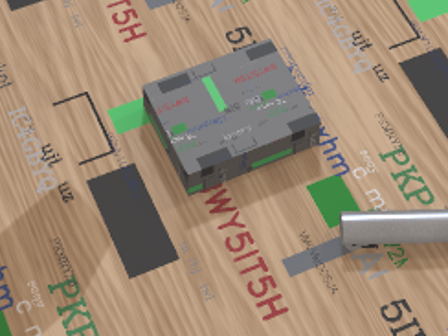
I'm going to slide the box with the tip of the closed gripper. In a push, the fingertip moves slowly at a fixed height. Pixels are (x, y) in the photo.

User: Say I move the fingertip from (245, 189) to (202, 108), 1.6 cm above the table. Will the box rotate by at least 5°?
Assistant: Yes
